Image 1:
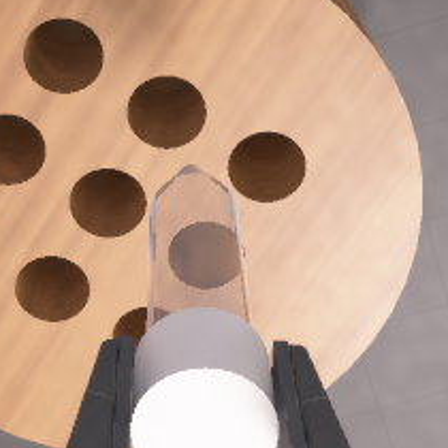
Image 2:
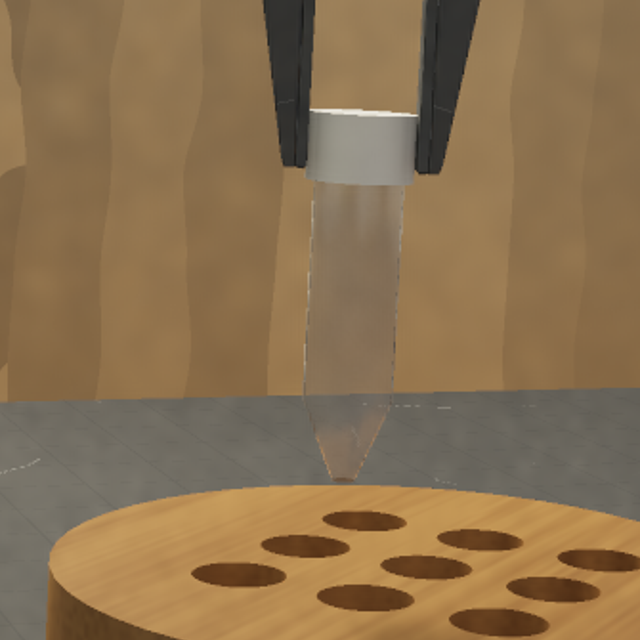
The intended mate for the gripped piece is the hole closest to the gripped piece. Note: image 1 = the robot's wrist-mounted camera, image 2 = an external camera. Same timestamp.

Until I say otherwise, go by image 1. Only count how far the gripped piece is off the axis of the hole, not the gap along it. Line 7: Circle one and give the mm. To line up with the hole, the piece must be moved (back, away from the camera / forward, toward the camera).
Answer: Forward, toward the camera, 3 mm
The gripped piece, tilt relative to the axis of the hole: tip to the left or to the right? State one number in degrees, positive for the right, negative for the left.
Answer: 0
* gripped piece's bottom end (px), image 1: (191, 173)
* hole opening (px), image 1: (166, 112)
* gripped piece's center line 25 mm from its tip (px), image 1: (196, 263)
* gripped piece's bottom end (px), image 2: (342, 480)
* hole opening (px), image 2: (365, 597)
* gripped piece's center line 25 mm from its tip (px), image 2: (351, 315)
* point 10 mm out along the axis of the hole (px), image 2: (369, 532)
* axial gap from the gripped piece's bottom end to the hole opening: 17 mm
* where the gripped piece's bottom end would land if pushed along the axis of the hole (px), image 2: (336, 592)
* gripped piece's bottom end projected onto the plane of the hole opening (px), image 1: (189, 125)
